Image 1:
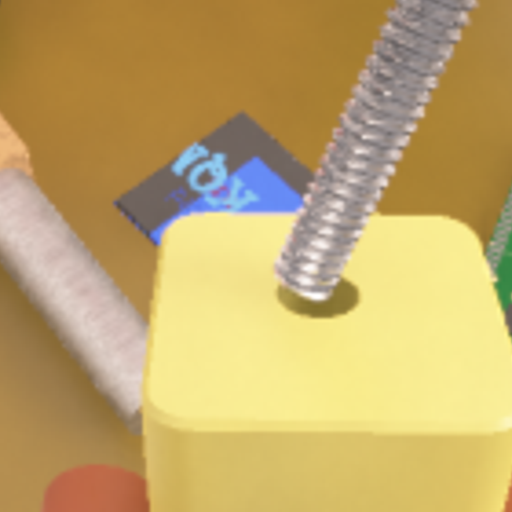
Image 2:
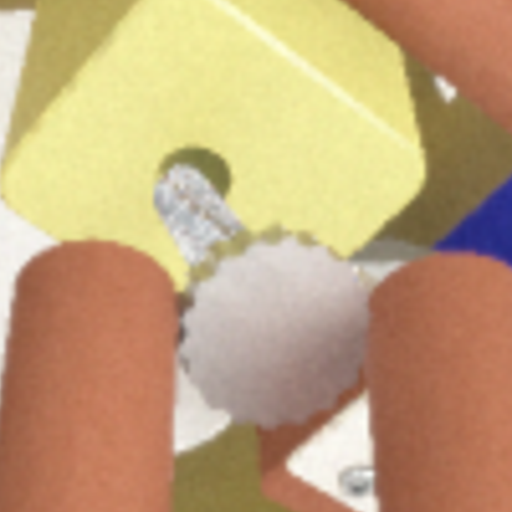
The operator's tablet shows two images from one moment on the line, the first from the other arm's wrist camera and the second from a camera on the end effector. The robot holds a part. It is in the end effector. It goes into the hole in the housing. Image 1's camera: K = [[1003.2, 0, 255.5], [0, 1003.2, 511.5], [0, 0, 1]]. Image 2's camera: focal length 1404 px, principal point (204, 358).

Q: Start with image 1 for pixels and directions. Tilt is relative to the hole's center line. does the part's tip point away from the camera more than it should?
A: no

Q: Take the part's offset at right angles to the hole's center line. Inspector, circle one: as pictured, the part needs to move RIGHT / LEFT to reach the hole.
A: Right

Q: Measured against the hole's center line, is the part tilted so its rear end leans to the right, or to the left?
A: Right

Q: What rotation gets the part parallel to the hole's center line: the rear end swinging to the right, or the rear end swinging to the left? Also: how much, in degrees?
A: 21° left
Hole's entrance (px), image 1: (318, 294)
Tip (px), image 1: (301, 282)
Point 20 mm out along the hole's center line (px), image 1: (333, 65)
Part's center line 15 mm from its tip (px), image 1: (376, 124)
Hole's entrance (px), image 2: (193, 179)
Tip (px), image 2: (181, 195)
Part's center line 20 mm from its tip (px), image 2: (222, 254)
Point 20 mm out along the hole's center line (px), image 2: (190, 302)
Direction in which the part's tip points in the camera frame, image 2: [-0.19, -0.36, 0.92]
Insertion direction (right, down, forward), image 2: [0.01, -0.63, 0.77]
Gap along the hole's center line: 1.1 mm
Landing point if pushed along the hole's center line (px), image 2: (181, 189)
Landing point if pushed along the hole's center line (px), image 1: (300, 293)
